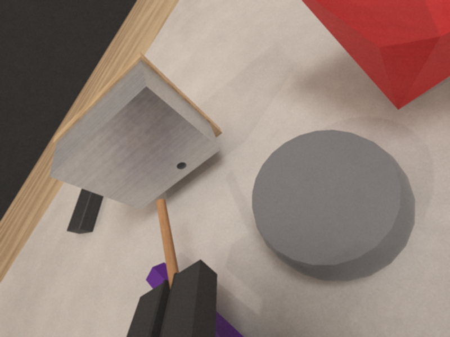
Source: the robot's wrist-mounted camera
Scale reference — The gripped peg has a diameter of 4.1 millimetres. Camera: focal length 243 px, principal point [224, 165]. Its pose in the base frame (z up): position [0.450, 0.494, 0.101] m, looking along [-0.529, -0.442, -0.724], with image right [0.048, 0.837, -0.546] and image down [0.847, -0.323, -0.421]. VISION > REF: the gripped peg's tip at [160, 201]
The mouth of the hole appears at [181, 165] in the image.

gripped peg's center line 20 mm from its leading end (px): [167, 240]
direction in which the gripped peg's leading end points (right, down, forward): [-0.30, -0.71, 0.64]
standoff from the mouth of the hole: 20.1 mm
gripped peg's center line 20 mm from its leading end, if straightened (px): [167, 240]
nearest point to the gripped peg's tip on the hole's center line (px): [189, 195]
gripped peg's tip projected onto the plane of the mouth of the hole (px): [155, 170]
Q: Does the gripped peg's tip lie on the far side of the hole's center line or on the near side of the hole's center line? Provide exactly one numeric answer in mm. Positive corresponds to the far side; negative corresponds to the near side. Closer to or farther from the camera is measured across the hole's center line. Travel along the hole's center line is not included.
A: -0.8
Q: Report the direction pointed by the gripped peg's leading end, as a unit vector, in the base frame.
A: [-0.95, -0.31, 0.00]
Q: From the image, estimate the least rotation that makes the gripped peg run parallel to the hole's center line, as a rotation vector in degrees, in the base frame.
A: [0, 0, 0]
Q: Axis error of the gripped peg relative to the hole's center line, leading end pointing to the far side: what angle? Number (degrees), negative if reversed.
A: 0.0
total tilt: 0.0°
